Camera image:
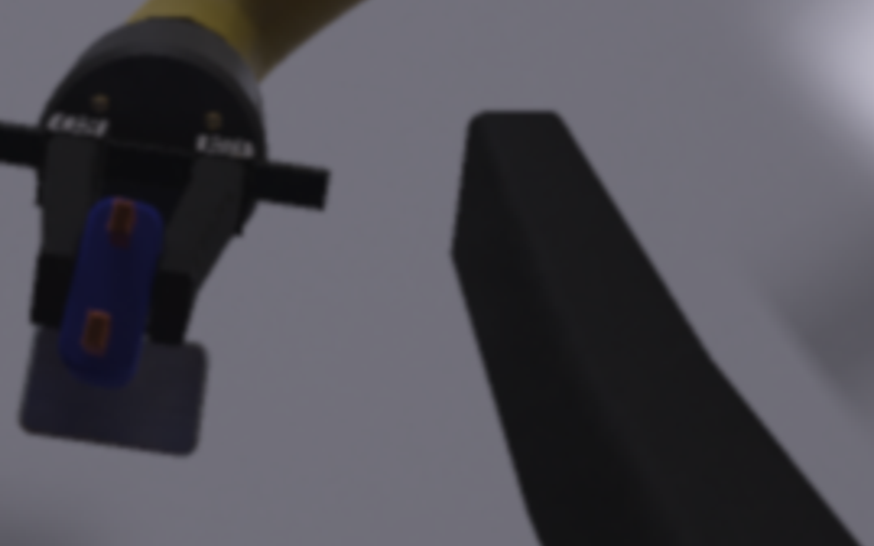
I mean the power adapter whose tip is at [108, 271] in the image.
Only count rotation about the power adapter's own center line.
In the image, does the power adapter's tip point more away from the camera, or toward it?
toward
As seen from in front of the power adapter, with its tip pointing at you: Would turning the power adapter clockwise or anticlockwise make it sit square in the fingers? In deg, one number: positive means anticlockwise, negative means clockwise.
3
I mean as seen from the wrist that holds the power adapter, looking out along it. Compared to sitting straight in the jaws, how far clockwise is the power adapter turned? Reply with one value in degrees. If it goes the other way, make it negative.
-3
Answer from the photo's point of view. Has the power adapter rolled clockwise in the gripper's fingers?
yes
